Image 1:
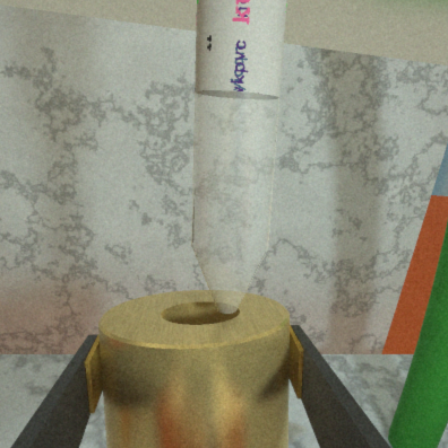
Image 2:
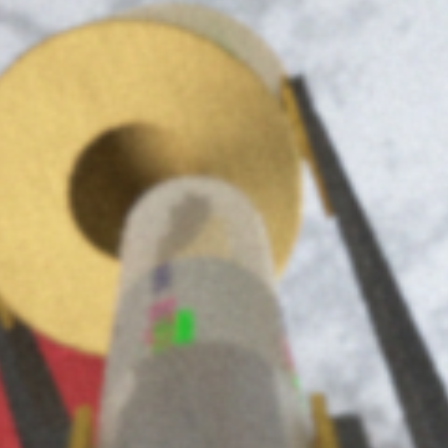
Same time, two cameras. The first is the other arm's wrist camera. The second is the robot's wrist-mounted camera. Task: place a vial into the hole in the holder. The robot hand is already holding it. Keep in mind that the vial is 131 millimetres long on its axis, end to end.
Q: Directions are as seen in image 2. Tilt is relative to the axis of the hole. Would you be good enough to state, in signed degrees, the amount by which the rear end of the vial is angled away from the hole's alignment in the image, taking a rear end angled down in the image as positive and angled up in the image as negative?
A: +5°
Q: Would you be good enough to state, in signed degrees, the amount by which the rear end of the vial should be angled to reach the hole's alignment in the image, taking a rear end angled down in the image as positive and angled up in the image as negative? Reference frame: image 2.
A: -5°
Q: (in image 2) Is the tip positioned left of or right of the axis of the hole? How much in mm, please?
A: Right, 9.9 mm
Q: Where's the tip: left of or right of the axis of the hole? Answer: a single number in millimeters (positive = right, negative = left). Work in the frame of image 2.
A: 9.9
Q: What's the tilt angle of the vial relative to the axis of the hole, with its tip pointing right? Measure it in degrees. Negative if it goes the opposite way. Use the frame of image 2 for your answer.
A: -5
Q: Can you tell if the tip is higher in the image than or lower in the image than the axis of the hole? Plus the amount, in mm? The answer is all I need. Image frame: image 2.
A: Lower, 3.0 mm
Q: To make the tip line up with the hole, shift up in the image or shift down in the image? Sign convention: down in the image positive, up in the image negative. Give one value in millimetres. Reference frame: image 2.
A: -3.0
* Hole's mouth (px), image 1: (200, 312)
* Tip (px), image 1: (226, 309)
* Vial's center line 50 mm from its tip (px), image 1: (234, 152)
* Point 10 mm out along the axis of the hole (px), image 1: (199, 283)
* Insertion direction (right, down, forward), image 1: [0.00, 0.98, 0.18]
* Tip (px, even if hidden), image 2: (193, 212)
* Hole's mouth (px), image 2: (139, 194)
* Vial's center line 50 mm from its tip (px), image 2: (197, 301)
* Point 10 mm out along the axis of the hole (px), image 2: (133, 203)
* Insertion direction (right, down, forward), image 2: [-0.04, -0.15, 0.99]
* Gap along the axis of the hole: 2.2 mm
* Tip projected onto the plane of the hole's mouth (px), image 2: (194, 209)
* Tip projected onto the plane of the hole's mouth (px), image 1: (227, 316)
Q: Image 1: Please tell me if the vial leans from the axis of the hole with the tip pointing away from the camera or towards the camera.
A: Away
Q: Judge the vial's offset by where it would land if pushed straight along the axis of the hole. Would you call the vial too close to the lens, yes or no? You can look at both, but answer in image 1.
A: Yes
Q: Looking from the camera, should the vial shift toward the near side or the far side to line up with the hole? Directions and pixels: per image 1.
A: Far side
